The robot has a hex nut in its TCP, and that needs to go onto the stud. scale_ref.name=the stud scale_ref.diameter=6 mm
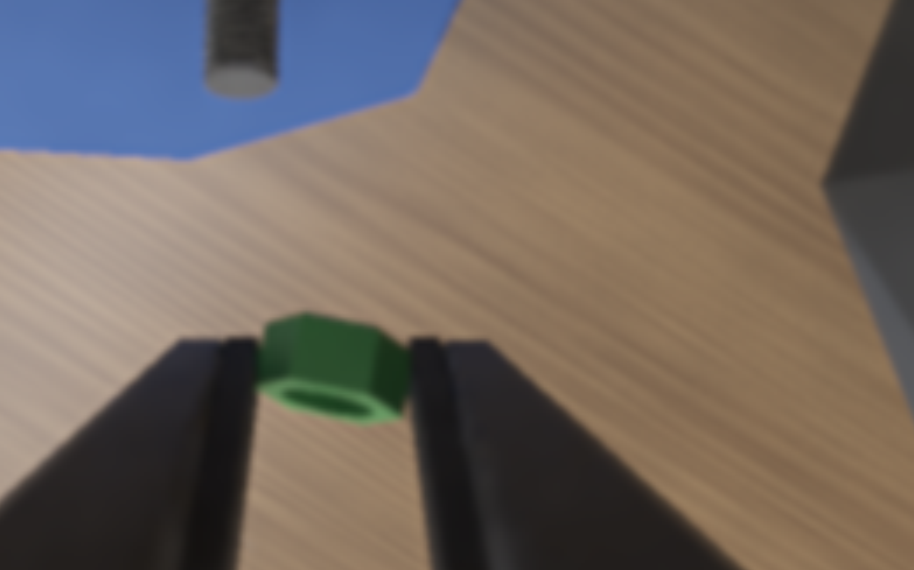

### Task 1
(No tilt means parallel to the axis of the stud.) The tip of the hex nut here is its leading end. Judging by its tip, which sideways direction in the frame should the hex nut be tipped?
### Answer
Left
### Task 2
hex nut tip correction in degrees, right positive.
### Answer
-11
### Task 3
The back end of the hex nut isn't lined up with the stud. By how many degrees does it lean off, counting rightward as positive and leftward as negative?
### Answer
-11°
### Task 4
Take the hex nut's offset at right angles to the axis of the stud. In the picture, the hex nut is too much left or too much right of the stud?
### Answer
Too much right
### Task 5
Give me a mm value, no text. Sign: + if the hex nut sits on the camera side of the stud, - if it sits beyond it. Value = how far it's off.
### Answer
-5.3
